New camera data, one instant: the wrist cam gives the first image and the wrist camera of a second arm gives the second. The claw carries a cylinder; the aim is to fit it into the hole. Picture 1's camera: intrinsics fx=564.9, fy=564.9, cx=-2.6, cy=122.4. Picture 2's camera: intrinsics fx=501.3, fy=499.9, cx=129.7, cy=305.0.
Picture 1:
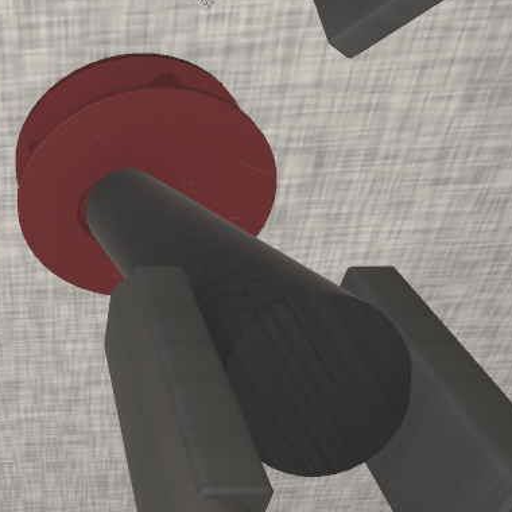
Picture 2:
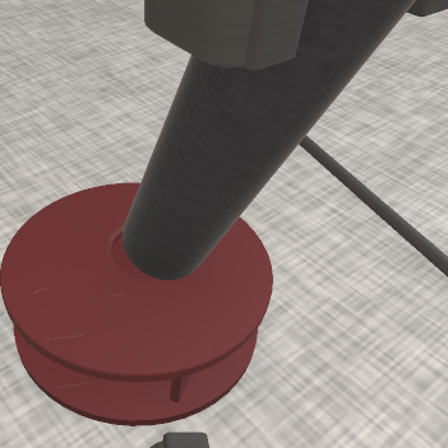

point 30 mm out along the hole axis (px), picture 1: (139, 271)
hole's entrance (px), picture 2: (152, 247)
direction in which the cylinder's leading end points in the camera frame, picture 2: [-0.20, 0.33, 0.92]
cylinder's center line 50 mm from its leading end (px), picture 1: (179, 258)
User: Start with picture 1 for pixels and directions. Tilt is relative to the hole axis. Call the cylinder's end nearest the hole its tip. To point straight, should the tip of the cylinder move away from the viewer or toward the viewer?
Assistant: toward
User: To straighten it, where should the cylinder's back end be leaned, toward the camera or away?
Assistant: It should be leaned away from the camera.
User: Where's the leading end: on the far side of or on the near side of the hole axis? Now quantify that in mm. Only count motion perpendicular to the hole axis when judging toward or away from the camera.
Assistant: near side, 6.1 mm
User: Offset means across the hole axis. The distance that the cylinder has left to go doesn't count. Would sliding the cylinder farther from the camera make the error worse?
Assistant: No
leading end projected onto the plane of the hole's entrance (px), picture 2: (163, 258)
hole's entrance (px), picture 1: (120, 210)
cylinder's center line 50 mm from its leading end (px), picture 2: (221, 143)
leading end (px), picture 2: (164, 240)
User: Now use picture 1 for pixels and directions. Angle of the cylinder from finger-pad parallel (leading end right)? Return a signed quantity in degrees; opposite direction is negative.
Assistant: -1.7
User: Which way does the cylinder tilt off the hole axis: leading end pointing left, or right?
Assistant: left
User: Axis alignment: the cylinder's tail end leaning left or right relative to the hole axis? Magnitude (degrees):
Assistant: right, 9.6°
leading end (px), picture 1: (127, 210)
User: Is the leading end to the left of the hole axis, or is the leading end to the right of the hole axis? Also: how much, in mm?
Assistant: right, 2.1 mm
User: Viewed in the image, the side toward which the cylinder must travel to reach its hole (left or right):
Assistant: Left
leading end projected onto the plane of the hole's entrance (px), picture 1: (122, 196)
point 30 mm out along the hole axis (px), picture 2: (155, 172)
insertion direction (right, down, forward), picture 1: [0.00, -0.48, 0.88]
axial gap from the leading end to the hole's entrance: 8.0 mm
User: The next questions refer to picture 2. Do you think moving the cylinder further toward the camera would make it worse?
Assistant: Yes
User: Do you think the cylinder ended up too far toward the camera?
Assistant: Yes
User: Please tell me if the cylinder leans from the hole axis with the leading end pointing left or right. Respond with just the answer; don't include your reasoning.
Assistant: left
